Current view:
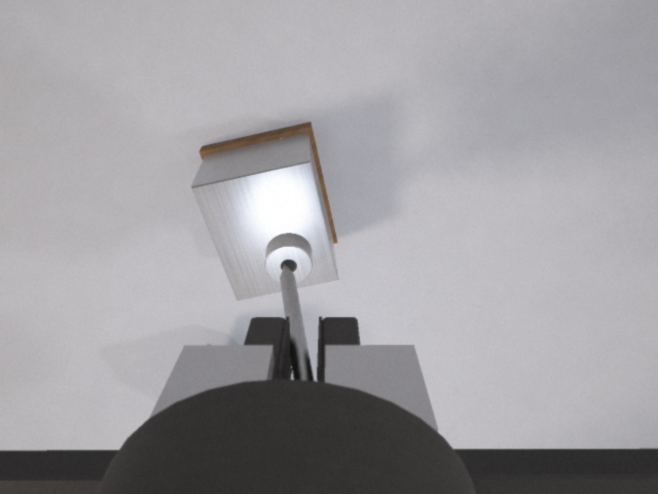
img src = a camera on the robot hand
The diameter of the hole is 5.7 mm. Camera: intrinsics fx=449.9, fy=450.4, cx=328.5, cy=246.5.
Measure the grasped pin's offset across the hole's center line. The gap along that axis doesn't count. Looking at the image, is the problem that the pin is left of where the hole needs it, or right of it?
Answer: It's left of it.

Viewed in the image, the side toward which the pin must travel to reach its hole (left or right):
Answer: Right

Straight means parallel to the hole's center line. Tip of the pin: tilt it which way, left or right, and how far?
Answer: 6° to the right

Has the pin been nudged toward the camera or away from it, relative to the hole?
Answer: Toward it

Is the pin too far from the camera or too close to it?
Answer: Too close to the camera, by 0.7 mm.

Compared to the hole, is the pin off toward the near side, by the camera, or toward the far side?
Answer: Toward the near side, 0.7 mm.
